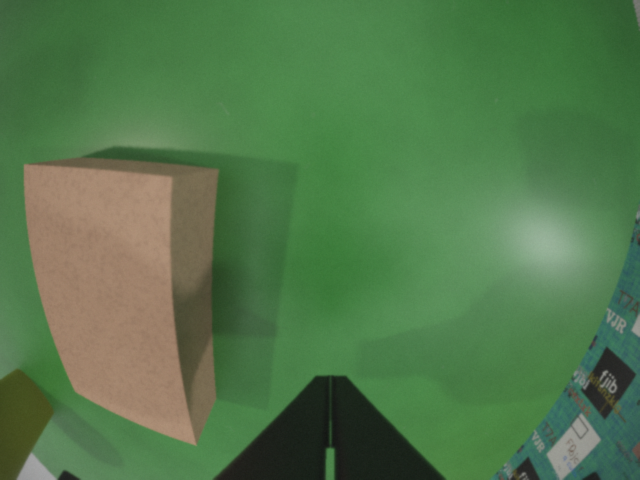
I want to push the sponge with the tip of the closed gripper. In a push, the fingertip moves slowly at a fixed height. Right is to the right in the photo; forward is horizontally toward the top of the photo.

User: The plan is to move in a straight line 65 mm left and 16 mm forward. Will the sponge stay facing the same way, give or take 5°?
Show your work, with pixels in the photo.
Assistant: The push goes from (330, 379) to (144, 325).
In the photo, it goes mostly left.
The center of mass is at (119, 307). Projected to the push's height, it's at (111, 313).
The push's line passes through the center of mass.
Pushing left, through the center of mass, slides it with almost no turn.
Answer: Yes.

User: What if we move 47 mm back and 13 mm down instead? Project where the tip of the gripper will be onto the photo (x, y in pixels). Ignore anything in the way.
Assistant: (328, 427)
